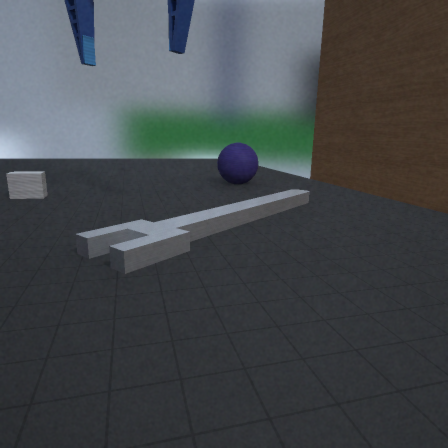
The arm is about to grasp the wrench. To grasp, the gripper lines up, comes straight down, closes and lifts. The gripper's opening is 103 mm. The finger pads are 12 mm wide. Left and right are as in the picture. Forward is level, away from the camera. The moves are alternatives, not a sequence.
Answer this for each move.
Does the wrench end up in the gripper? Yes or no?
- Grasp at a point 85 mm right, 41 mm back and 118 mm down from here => No
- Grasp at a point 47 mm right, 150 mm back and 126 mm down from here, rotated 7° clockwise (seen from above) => No
